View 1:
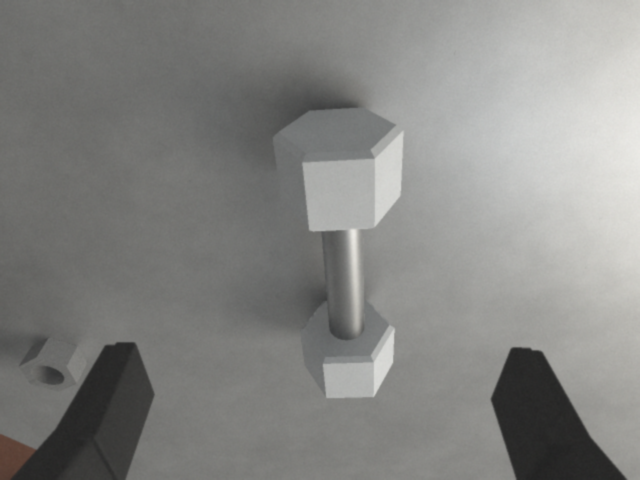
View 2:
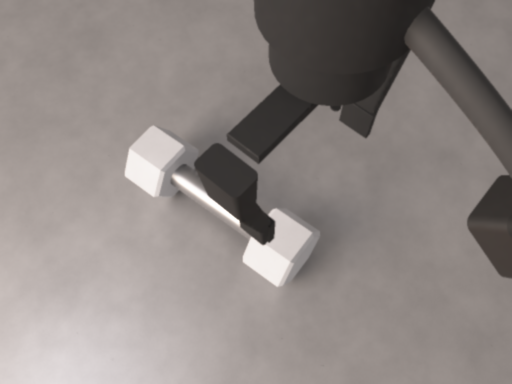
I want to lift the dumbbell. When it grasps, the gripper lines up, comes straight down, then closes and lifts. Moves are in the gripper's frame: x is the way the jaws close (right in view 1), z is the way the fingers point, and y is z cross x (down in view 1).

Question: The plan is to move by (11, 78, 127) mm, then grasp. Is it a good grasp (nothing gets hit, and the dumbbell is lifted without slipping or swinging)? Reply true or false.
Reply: false

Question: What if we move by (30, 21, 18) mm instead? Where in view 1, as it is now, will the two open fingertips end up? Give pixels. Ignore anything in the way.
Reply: (269, 364) and (558, 368)

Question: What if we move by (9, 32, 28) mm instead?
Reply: (216, 360) and (480, 364)

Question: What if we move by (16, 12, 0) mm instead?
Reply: (210, 395) and (544, 400)

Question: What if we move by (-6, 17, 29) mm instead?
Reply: (167, 328) and (444, 332)
